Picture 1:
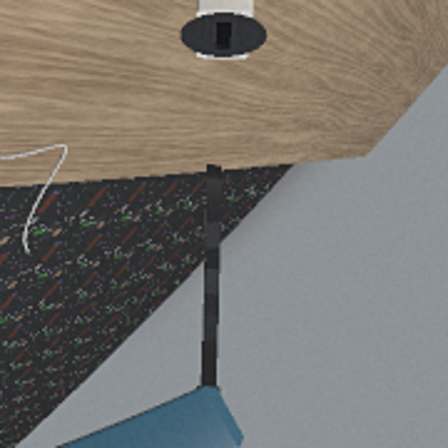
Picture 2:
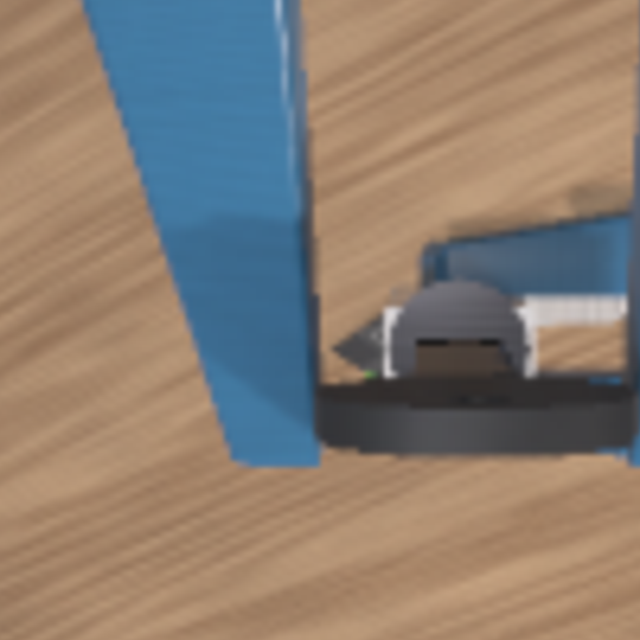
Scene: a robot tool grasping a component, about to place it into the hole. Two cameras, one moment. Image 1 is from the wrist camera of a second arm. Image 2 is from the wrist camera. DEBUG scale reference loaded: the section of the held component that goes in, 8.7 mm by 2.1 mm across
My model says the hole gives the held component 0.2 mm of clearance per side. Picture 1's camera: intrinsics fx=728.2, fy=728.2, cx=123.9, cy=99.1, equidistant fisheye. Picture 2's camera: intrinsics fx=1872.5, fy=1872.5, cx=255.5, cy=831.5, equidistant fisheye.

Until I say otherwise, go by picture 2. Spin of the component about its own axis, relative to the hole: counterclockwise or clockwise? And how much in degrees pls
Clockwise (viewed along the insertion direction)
0.0°
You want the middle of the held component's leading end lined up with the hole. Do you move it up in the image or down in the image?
Down
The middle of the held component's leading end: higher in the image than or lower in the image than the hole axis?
Higher
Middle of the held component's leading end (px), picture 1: (213, 167)
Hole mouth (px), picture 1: (223, 35)
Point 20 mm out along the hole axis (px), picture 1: (223, 146)
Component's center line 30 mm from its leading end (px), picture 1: (209, 364)
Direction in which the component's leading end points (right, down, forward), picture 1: [0.06, -0.90, 0.43]
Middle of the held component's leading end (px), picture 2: (464, 355)
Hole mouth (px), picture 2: (459, 349)
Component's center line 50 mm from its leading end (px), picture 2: (478, 423)
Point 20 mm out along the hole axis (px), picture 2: (463, 367)
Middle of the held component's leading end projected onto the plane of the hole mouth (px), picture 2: (459, 335)
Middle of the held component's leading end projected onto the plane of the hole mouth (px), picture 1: (214, 35)
